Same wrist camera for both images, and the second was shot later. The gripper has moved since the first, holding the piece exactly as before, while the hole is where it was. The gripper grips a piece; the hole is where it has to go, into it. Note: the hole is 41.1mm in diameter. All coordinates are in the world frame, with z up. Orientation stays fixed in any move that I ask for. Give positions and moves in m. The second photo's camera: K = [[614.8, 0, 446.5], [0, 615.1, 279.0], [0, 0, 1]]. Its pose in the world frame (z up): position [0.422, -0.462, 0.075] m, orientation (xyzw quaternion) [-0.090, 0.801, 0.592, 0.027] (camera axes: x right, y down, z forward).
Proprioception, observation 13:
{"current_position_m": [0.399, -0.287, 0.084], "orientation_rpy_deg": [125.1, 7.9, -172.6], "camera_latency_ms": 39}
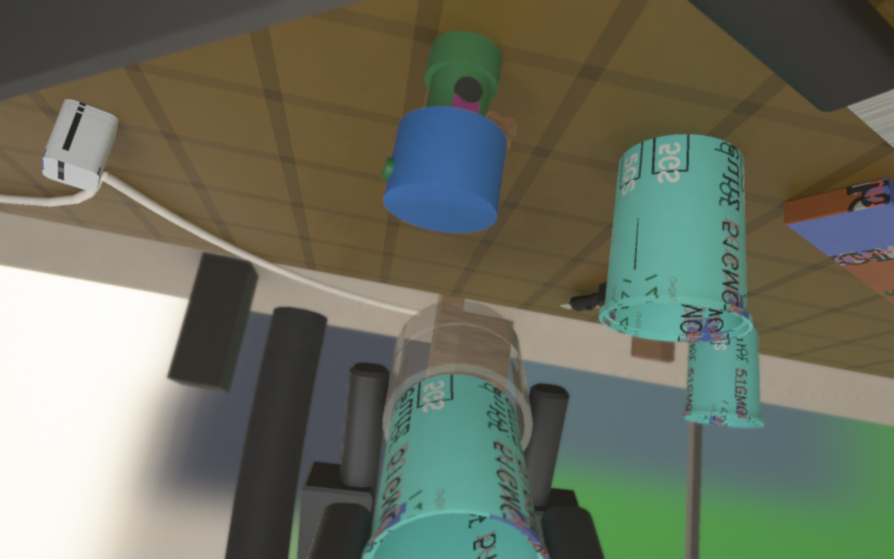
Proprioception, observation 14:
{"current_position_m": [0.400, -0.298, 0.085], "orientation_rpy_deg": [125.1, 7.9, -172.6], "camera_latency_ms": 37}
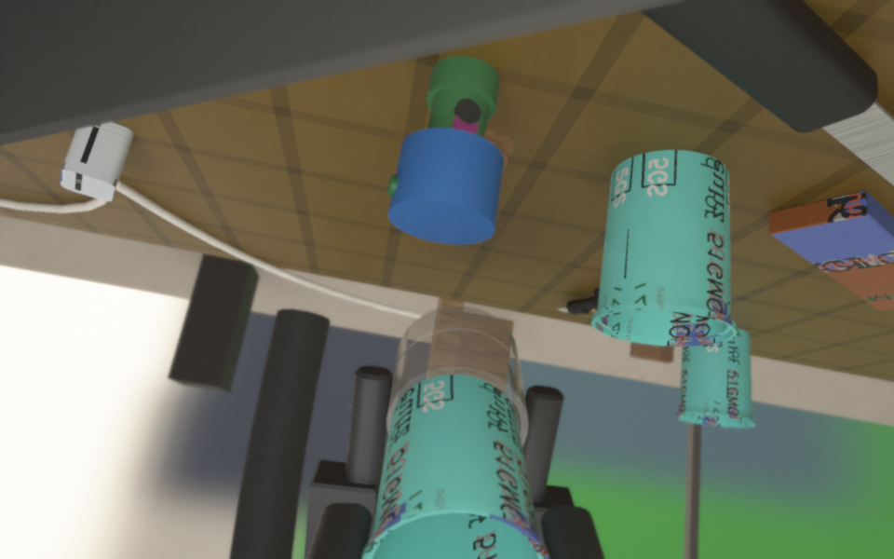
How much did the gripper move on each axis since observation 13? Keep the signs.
[0.001, -0.011, 0.001]
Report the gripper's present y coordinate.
-0.298 m
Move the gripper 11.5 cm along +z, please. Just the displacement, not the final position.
[0.000, 0.000, 0.115]
